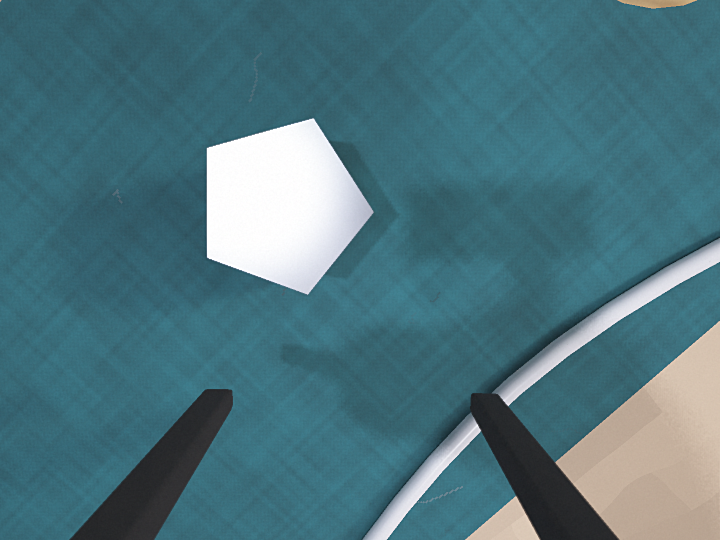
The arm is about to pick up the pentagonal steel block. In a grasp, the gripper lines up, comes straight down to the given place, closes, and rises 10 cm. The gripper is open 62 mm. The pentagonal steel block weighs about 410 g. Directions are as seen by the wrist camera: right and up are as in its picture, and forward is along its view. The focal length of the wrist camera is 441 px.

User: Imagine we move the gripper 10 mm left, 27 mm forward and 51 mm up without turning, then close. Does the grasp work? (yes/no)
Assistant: yes
